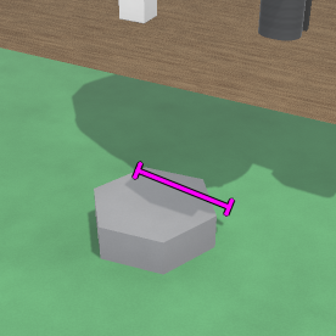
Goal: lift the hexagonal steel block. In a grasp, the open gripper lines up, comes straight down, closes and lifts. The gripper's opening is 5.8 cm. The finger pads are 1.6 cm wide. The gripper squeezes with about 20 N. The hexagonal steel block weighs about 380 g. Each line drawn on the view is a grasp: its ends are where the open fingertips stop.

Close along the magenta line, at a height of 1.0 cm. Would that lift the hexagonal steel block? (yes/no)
no
